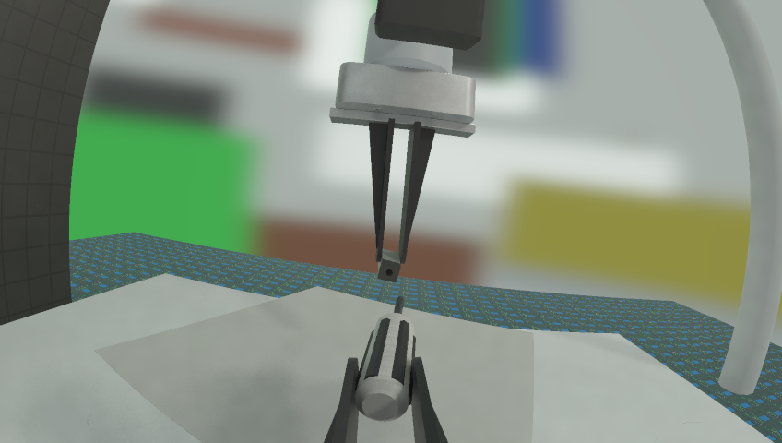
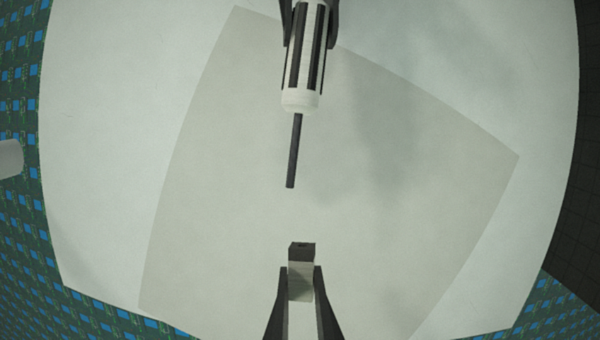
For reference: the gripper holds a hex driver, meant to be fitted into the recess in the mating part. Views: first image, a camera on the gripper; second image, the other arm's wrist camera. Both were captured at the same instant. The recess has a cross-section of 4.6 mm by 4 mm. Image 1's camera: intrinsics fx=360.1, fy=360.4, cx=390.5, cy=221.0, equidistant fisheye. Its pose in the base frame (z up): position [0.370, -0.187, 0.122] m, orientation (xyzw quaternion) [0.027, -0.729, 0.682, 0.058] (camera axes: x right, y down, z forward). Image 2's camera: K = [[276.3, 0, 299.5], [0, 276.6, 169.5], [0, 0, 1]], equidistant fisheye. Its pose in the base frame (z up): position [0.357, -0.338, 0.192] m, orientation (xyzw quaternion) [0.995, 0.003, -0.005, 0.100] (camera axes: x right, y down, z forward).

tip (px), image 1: (400, 299)
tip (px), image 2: (289, 188)
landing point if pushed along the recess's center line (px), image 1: (398, 280)
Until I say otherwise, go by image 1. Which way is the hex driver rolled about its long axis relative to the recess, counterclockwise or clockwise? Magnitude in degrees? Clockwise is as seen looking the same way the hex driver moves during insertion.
Unclear from this view: somewhere between 14° clockwise and 22° counterclockwise. A closer look or another angle would help.
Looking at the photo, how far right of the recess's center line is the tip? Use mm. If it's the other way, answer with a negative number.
5.1
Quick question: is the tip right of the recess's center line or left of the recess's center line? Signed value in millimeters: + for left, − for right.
-5.1
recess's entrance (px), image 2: (302, 245)
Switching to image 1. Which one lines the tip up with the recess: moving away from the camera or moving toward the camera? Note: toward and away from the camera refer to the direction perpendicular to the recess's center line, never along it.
toward
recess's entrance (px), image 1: (389, 272)
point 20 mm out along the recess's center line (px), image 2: (302, 202)
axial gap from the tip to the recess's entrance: 26.1 mm
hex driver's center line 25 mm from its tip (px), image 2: (296, 133)
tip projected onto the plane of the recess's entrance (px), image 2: (289, 242)
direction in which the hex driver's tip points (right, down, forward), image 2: [-0.12, 0.99, 0.10]
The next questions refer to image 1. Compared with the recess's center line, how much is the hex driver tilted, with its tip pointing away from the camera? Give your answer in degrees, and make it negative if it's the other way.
5
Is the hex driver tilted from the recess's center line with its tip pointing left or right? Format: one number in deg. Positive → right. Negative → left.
6
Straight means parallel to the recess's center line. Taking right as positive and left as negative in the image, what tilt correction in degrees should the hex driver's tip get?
-6°
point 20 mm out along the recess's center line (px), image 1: (389, 286)
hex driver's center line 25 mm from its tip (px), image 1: (396, 318)
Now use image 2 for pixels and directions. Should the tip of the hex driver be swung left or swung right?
It should be swung right.
